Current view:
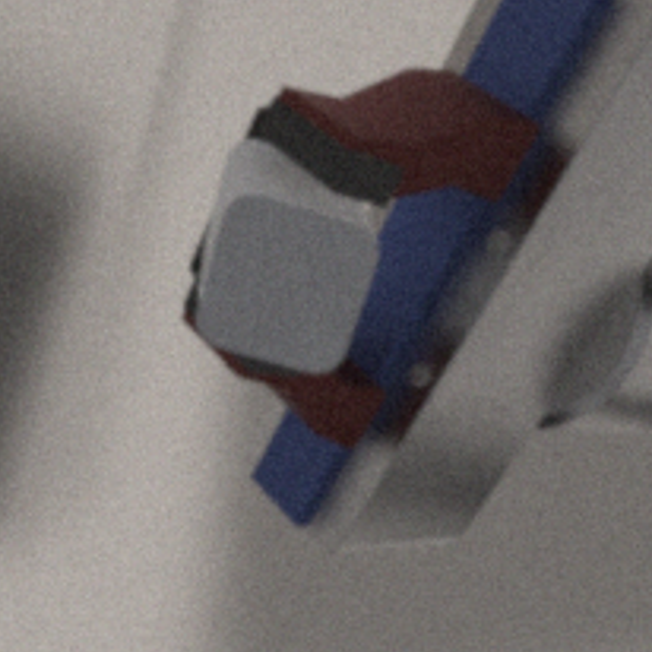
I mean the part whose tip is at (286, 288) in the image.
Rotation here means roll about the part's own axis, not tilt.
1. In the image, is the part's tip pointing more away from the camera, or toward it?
Toward
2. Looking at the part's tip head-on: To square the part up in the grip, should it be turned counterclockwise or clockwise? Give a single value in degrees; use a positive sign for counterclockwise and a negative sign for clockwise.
-8.9
